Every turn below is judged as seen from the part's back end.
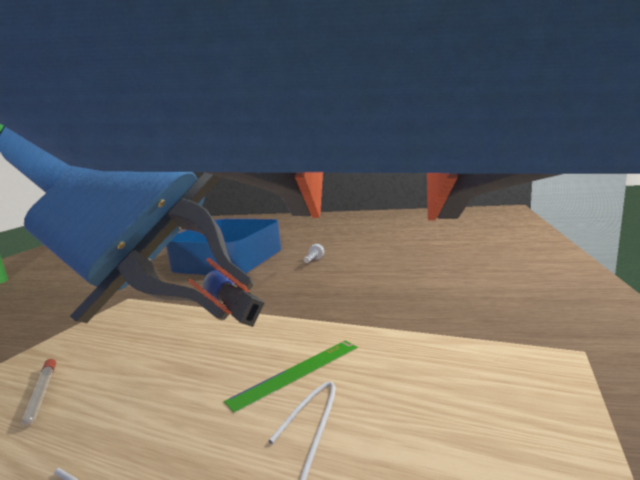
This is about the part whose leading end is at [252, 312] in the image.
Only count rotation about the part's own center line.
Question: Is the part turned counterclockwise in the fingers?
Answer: No

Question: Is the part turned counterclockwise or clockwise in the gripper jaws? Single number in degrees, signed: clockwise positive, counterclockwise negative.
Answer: +16
